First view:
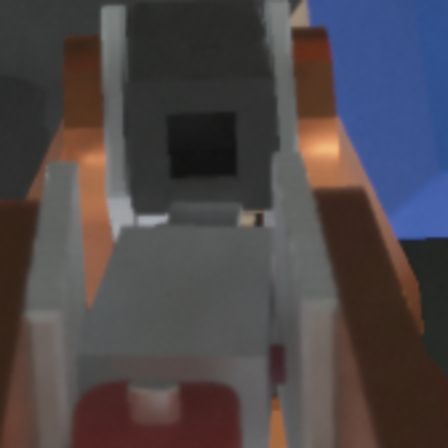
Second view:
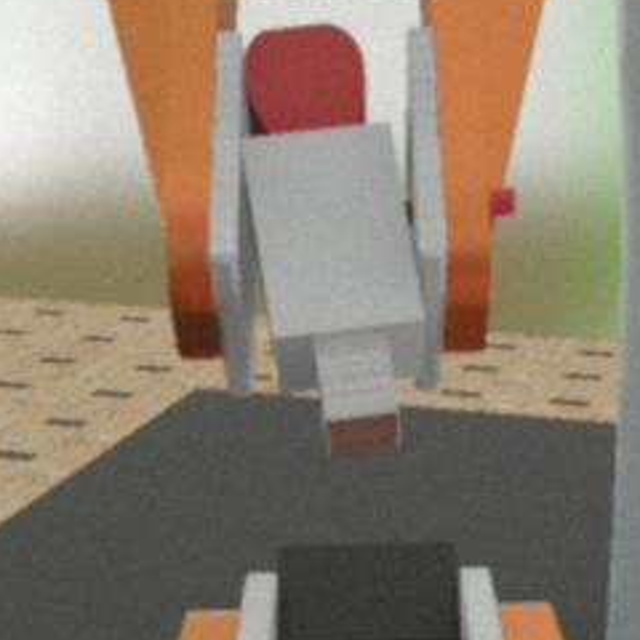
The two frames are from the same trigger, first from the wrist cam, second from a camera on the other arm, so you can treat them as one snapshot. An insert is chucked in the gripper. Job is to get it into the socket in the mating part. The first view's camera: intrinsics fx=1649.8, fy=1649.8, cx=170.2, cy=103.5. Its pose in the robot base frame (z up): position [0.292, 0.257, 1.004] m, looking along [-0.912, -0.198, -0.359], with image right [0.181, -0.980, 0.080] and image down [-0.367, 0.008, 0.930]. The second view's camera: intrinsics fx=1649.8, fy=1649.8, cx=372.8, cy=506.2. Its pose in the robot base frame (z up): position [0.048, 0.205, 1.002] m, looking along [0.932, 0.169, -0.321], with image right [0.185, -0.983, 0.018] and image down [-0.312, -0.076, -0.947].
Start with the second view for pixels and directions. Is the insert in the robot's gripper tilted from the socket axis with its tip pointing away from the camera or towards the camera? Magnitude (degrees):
away, 2.0 degrees
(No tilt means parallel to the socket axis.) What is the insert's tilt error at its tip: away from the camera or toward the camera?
The tip is off by 2.0° away from the camera.
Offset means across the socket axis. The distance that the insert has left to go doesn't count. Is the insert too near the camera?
Yes
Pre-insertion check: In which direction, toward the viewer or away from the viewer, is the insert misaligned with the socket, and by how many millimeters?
Toward the viewer, 3.2 mm
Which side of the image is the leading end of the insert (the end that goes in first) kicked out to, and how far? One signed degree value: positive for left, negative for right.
-7.0°
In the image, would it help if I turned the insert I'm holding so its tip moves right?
No
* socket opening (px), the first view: (202,146)
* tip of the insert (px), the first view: (207,232)
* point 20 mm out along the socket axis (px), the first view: (210,240)
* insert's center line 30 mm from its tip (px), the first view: (166,436)
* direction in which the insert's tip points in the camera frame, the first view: [0.11, -0.36, 0.93]
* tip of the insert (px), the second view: (363,434)
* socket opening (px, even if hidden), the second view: (367,581)
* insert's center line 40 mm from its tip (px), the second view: (298,53)
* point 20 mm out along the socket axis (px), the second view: (362,365)
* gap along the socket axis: 11.1 mm
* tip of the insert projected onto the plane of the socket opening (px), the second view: (366,560)
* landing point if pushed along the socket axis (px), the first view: (203,181)
